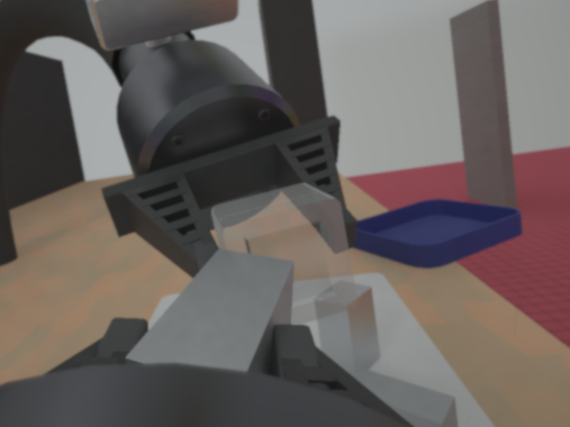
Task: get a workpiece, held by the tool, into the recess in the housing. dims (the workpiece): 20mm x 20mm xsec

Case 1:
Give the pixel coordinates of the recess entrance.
(293, 268)

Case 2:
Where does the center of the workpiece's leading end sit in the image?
(254, 289)

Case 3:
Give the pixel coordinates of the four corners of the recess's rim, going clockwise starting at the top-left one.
(249, 243), (321, 224), (334, 292), (264, 313)

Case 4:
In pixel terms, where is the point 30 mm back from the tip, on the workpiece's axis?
(213, 364)

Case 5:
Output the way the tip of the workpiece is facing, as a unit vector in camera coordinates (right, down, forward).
[0.36, -0.21, 0.91]

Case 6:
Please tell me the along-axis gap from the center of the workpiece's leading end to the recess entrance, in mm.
6 mm

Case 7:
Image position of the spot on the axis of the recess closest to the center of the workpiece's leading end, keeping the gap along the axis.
(300, 277)

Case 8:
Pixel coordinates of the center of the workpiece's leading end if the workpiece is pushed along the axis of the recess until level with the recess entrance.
(249, 280)

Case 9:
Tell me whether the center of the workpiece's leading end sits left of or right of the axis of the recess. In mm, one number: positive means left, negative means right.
13

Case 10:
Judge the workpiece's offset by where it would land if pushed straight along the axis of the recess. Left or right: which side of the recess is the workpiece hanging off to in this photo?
left

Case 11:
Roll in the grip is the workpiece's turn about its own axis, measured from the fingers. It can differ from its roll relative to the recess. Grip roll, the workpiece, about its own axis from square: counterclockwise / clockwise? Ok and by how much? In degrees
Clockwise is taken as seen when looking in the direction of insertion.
counterclockwise, 1°

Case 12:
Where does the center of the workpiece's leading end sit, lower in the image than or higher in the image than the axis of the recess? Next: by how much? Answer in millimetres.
lower, 3 mm

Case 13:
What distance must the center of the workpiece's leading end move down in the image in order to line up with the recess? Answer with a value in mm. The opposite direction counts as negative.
-3

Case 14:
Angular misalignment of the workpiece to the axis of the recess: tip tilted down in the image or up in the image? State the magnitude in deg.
up, 5°

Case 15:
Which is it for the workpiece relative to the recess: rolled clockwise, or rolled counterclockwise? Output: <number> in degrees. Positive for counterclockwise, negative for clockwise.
-14

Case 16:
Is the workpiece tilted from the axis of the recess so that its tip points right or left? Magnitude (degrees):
right, 29°

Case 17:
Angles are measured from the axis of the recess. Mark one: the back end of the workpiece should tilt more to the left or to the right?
right
